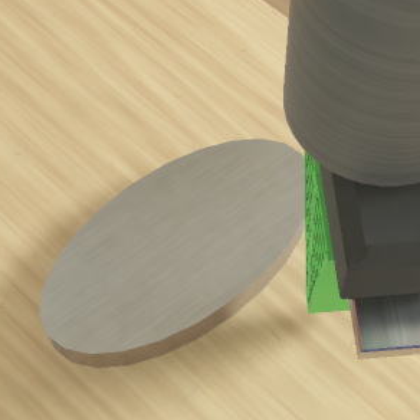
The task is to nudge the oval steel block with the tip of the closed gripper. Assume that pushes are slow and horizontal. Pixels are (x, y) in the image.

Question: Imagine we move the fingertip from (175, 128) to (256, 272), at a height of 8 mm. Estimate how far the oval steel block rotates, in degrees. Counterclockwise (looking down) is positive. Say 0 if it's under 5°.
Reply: -47
